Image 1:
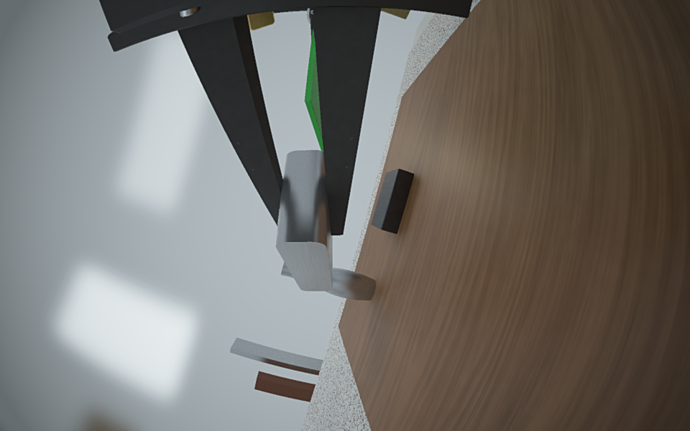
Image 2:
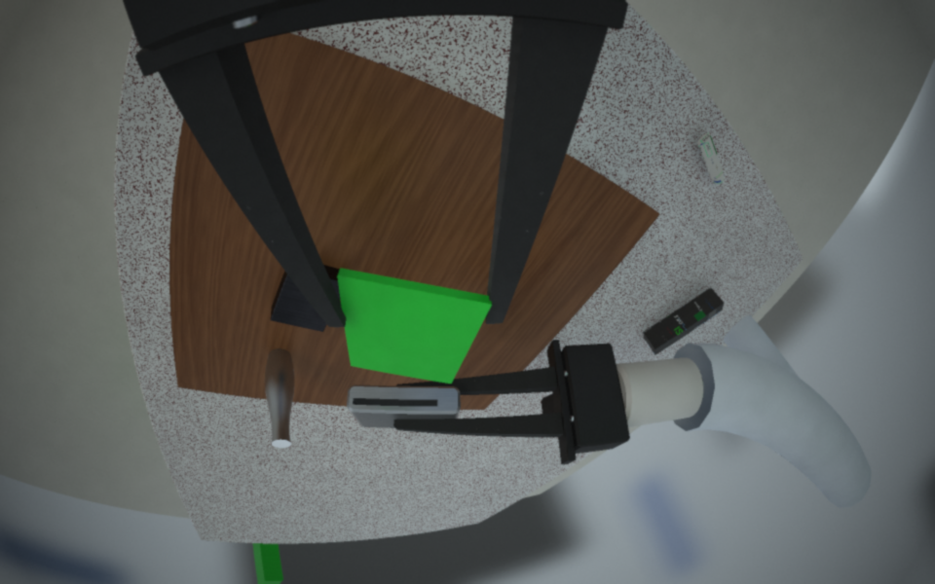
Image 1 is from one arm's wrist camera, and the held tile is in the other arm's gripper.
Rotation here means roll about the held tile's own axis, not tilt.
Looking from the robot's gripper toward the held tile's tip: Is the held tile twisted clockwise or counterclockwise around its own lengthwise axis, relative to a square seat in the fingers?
clockwise
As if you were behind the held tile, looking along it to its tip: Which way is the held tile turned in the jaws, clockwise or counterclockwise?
clockwise
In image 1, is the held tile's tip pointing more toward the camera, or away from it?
toward
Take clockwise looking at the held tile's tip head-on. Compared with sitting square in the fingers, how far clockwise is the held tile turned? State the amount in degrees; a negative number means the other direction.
-7
